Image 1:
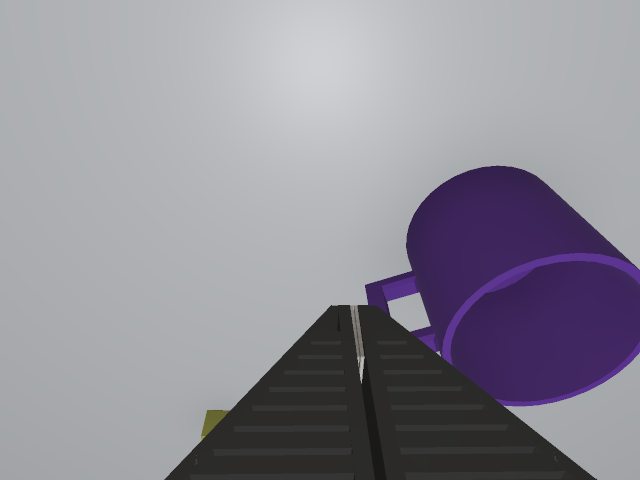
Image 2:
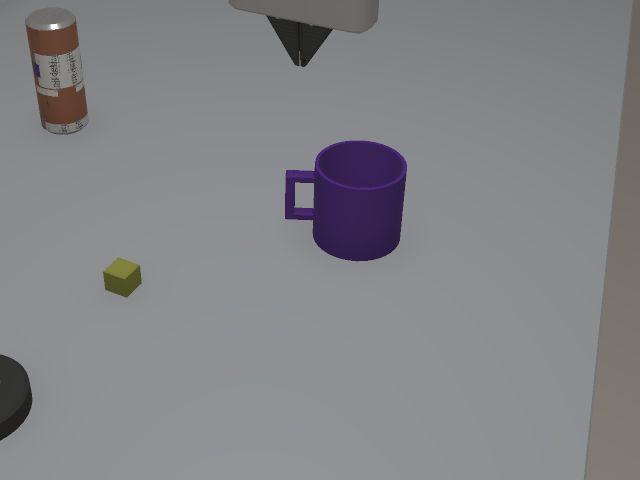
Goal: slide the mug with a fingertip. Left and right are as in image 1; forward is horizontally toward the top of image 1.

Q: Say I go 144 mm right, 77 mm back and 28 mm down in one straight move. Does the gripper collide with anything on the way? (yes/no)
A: no
